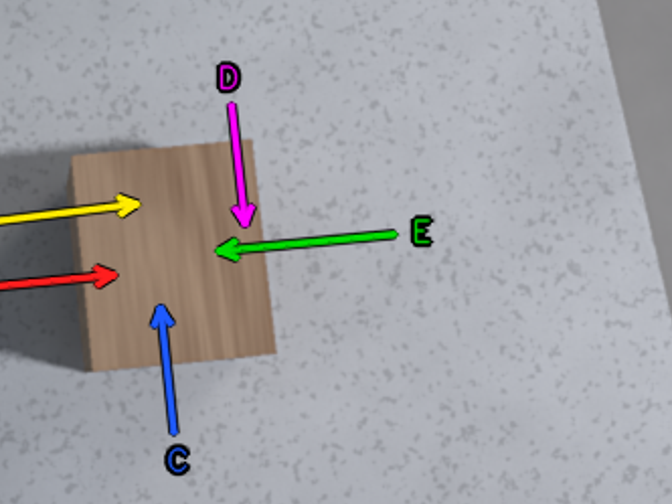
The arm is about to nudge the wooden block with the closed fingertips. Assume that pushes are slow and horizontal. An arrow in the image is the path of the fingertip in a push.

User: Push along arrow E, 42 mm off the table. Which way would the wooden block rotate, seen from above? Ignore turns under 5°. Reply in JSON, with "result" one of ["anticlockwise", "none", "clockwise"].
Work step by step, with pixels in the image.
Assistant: The push goes from (394, 234) to (219, 251).
In the image, it goes mostly left.
The center of mass is at (162, 263). Projected to the push's height, it's at (170, 256).
The push's line passes through the center of mass.
Pushing left, through the center of mass, slides it with almost no turn.
Answer: {"result": "none"}
